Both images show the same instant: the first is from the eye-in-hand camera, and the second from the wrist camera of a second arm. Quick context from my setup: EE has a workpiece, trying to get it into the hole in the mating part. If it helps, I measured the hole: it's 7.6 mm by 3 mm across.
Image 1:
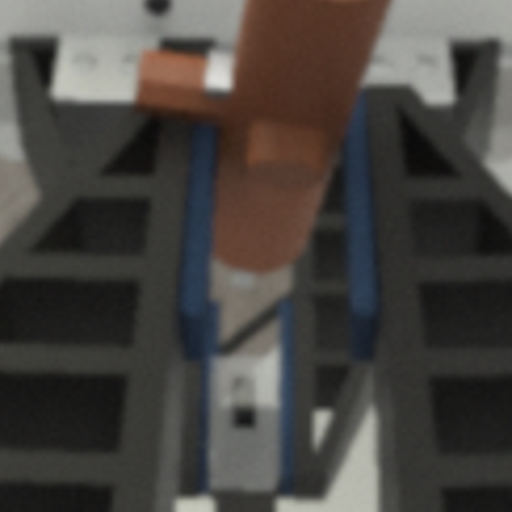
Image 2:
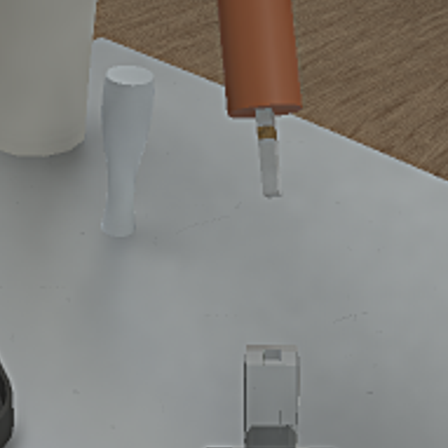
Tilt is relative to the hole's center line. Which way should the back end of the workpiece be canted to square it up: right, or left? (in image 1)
It should be canted left.

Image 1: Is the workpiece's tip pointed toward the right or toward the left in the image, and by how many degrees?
Toward the left, 5.9°

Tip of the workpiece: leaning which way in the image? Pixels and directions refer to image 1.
Left

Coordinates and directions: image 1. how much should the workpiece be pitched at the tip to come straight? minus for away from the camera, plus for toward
+8.8°

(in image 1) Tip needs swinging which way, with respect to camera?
Toward the camera.

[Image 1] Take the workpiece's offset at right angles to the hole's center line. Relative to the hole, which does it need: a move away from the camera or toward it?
toward

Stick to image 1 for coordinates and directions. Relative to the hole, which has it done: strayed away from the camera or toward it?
away

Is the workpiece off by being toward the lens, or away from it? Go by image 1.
Away from the lens, 6.3 mm.
